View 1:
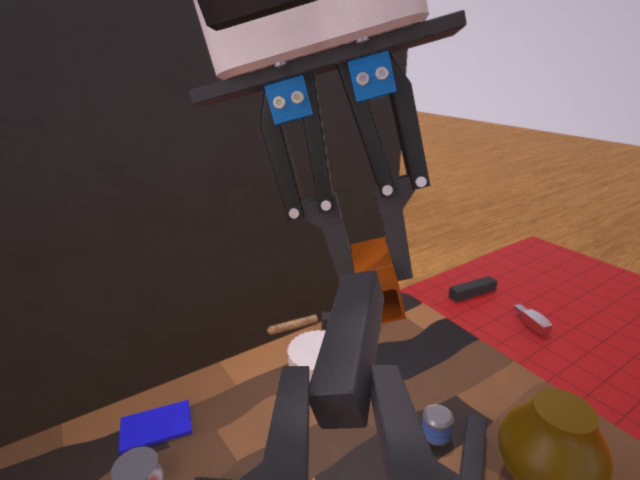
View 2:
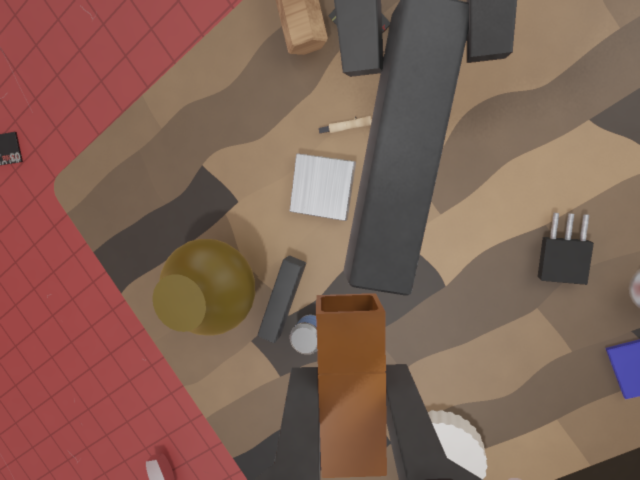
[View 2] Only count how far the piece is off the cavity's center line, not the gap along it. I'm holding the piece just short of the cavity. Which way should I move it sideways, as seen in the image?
Left.
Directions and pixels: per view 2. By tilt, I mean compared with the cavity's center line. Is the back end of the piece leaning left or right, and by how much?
Right, 11.8°
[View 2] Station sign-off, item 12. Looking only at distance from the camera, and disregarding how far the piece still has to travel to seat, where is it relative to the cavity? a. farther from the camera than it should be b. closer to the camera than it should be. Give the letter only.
b
